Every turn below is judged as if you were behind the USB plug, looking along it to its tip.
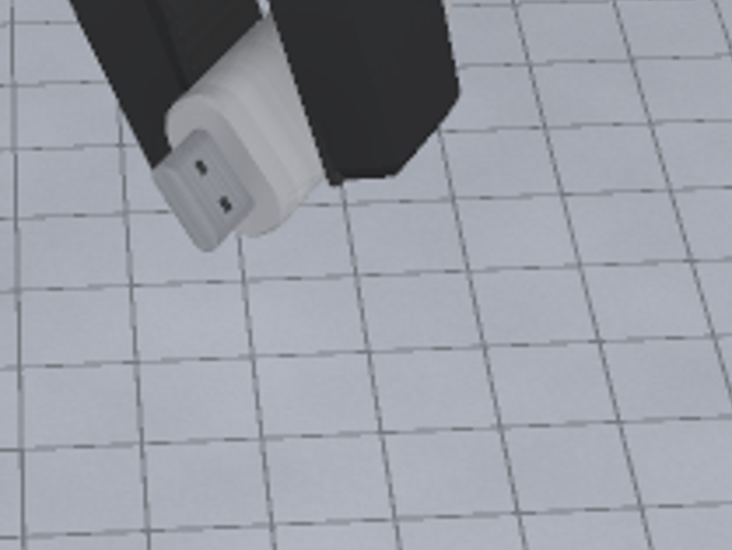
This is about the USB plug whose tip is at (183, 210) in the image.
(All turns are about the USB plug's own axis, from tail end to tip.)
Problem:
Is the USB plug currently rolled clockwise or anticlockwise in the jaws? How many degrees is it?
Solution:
Clockwise, 18 degrees

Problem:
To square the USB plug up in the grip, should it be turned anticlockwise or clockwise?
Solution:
Anticlockwise
